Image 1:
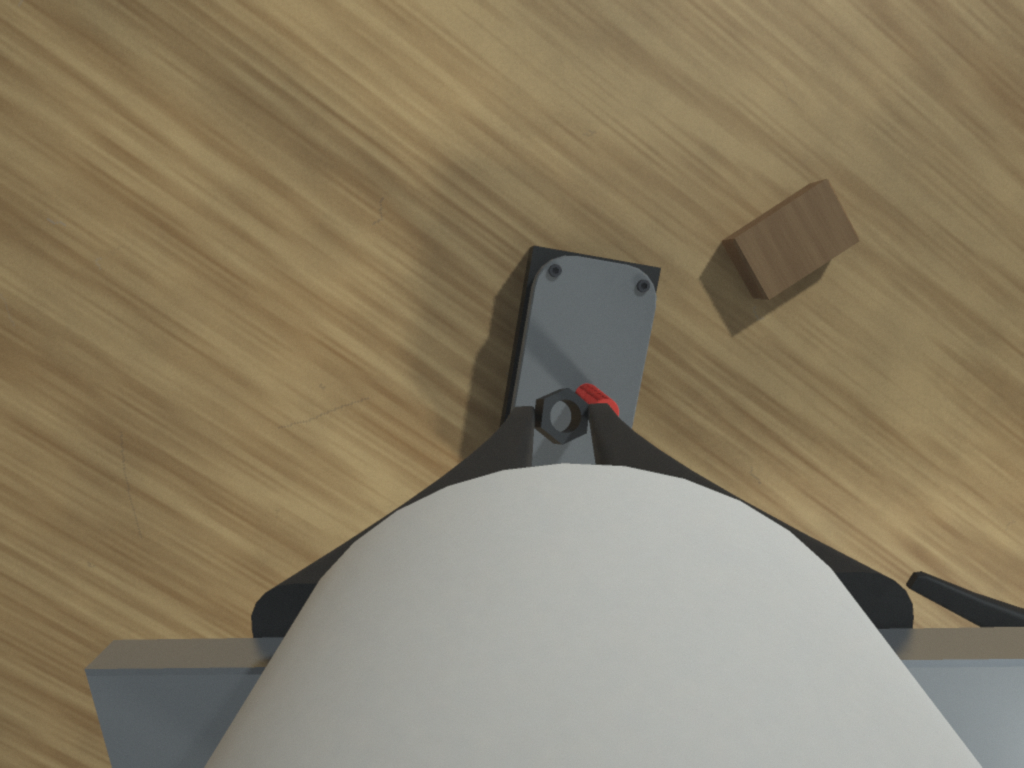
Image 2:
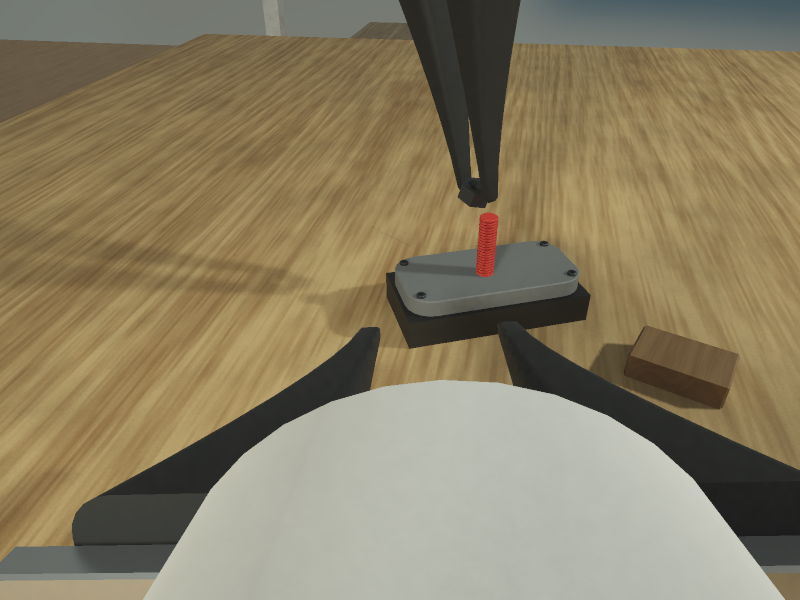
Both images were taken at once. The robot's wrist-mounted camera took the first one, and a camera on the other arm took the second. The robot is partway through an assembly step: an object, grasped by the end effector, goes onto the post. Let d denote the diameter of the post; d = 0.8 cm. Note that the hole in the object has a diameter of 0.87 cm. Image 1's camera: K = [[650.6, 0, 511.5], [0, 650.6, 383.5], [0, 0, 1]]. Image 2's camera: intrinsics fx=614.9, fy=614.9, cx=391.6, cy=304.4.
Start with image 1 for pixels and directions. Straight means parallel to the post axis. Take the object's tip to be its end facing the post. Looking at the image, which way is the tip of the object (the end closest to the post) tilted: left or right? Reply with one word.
left

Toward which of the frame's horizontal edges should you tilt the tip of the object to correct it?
Toward the top edge

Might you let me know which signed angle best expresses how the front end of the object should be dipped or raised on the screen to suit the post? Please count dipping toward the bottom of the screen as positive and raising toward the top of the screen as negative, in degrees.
-11.4°

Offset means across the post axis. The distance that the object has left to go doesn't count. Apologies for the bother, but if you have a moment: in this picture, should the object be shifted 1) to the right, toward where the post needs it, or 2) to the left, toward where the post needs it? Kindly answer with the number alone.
1

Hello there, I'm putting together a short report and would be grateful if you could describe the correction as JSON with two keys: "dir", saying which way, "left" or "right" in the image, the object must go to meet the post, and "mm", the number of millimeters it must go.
{"dir": "right", "mm": 13.8}

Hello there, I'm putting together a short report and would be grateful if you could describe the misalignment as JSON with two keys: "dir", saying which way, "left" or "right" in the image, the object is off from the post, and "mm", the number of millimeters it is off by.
{"dir": "left", "mm": 13.8}
